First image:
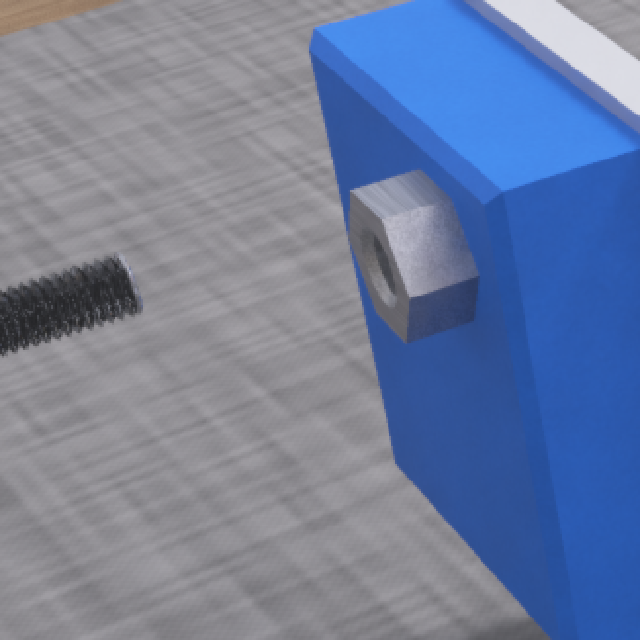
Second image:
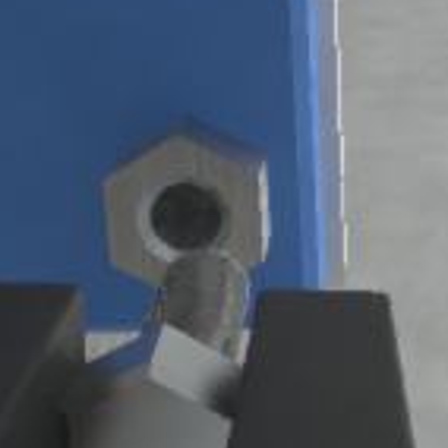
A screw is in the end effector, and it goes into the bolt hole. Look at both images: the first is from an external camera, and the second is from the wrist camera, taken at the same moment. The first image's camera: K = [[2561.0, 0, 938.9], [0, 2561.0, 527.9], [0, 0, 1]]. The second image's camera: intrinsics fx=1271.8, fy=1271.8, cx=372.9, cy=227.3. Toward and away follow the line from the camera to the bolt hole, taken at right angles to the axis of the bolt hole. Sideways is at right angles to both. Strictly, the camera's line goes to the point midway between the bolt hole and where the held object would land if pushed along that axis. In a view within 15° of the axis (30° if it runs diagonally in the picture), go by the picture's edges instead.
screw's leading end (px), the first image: [130, 283]
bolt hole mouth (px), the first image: [378, 267]
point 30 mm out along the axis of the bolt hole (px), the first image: [143, 342]
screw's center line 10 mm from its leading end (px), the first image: [47, 308]
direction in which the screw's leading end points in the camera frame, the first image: [0.84, -0.34, 0.42]
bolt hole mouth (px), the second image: [184, 221]
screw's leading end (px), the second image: [206, 287]
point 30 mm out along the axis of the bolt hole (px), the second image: [139, 330]
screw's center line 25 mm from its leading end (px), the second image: [165, 419]
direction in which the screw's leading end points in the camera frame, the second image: [-0.01, -0.33, 0.94]
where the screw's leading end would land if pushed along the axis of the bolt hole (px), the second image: [237, 189]
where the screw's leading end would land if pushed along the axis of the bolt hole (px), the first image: [358, 212]
